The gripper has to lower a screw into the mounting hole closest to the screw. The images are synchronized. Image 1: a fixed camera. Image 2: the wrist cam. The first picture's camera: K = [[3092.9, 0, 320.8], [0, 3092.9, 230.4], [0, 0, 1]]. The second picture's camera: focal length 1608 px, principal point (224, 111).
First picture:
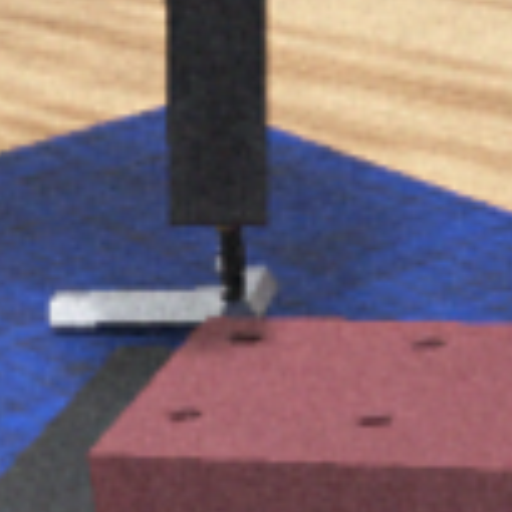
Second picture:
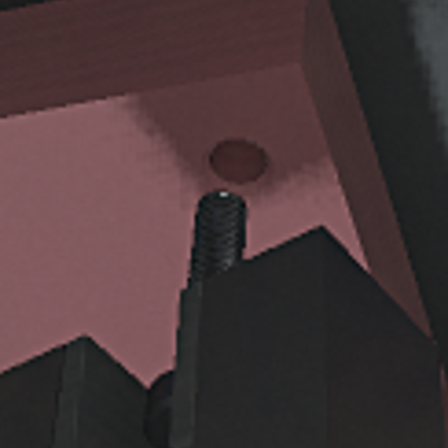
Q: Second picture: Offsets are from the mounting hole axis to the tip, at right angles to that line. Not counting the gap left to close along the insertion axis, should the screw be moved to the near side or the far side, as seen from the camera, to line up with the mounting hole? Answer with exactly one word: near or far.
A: far

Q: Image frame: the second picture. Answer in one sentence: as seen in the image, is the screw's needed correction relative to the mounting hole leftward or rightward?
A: Its needed correction is rightward.

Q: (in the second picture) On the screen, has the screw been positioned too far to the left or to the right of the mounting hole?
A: It has been positioned too far to the left.

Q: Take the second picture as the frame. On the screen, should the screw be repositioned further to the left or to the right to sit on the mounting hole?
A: It should be repositioned further to the right.
